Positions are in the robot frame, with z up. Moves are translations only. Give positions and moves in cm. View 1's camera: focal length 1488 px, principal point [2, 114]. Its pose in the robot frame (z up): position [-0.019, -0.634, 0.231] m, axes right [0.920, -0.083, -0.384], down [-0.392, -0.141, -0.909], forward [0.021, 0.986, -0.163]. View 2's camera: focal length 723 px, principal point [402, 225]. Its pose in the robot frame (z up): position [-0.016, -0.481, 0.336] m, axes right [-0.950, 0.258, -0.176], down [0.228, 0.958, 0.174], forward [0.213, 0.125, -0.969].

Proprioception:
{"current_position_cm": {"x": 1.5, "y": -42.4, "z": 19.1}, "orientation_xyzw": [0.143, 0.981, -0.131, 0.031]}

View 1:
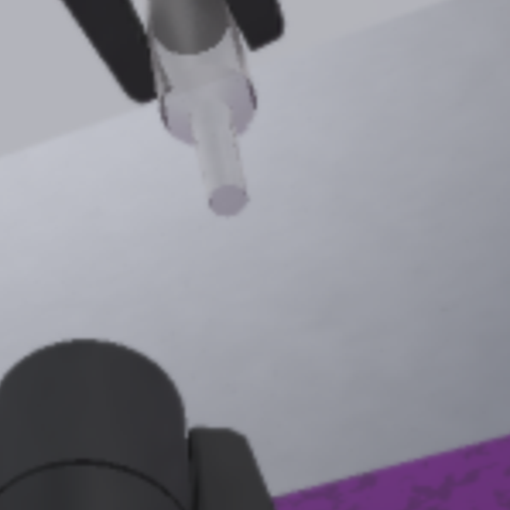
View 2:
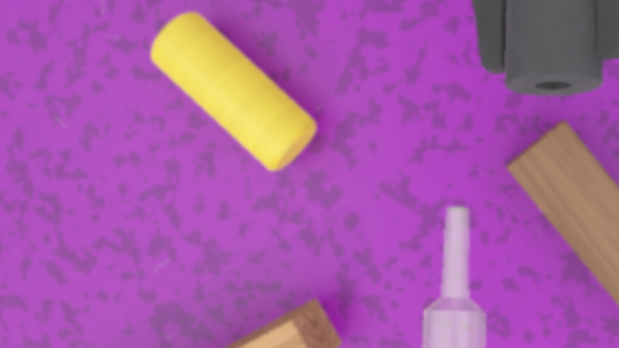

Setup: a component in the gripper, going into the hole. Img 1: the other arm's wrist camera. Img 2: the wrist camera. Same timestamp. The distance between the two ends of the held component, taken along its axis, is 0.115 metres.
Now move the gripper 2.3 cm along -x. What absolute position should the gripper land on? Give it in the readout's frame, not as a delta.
{"x": -0.8, "y": -42.4, "z": 19.1}
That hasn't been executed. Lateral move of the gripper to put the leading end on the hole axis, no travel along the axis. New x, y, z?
{"x": -0.4, "y": -41.8, "z": 18.7}
